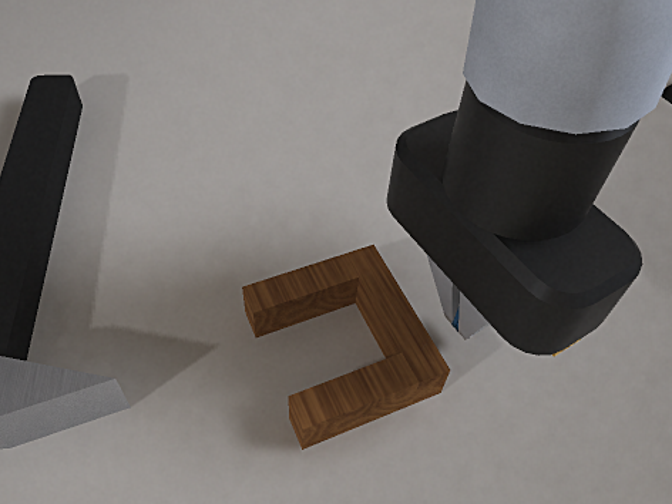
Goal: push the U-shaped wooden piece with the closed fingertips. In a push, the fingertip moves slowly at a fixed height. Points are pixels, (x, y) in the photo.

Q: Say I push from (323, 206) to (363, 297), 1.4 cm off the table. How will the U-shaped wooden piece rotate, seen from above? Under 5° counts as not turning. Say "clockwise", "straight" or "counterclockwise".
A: clockwise
